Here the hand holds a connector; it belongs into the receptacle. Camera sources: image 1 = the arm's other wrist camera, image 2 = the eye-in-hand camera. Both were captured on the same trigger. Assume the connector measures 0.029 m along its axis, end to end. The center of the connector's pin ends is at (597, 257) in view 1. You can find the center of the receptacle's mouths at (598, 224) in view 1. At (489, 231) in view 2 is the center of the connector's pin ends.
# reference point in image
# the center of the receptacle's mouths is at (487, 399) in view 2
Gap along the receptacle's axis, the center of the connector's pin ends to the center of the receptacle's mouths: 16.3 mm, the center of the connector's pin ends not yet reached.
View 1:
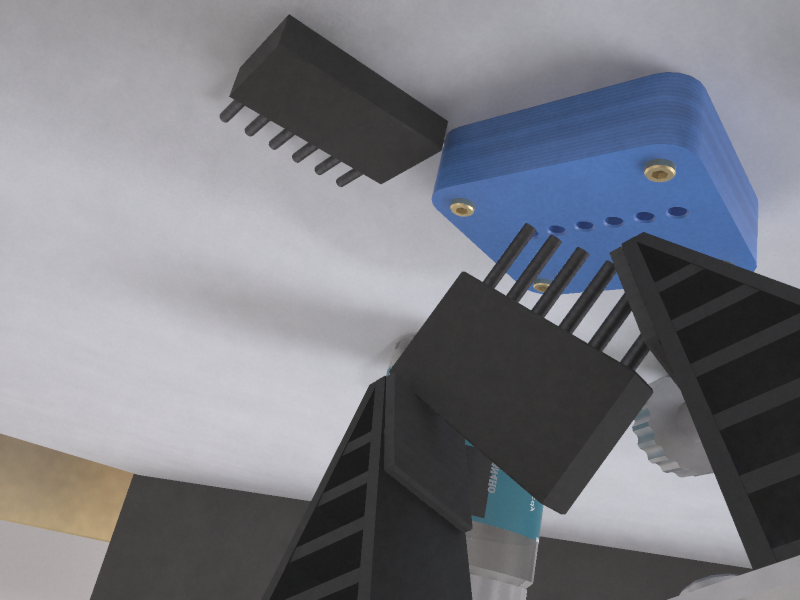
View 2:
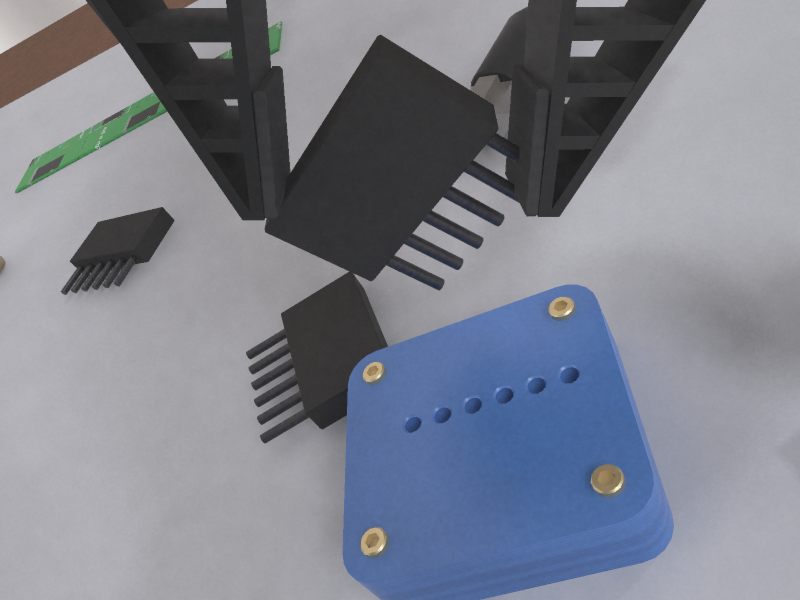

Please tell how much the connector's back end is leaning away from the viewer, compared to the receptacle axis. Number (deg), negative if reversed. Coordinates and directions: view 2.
+10
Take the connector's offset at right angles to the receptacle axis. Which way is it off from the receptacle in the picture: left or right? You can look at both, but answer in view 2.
Right
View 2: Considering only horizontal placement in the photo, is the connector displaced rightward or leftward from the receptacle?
It's displaced rightward.
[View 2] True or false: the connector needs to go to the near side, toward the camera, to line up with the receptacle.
True
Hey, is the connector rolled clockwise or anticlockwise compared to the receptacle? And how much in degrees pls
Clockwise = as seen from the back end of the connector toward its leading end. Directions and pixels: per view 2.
0°
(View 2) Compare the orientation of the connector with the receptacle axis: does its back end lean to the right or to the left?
Left
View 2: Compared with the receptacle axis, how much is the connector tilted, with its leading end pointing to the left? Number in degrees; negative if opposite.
-29
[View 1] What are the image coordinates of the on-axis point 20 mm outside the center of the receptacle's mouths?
(585, 336)
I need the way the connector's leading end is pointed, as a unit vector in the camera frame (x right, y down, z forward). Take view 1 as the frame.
[0.59, -0.81, 0.02]
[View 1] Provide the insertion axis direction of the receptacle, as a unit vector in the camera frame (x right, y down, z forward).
[0.21, -0.91, 0.37]
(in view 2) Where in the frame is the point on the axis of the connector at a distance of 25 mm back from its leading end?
(345, 154)
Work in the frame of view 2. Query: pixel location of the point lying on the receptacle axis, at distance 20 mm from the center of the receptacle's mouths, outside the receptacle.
(432, 318)
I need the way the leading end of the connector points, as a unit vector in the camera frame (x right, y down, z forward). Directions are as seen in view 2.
[0.84, 0.39, 0.38]
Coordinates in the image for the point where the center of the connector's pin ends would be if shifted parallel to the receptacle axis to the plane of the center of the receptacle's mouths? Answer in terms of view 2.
(525, 300)
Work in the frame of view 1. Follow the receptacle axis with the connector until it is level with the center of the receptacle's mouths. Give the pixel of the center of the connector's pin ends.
(609, 155)
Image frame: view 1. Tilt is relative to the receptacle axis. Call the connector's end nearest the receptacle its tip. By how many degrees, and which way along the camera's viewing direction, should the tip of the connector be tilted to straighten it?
13° away from the camera
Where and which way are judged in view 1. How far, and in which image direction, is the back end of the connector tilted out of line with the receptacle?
28° to the left
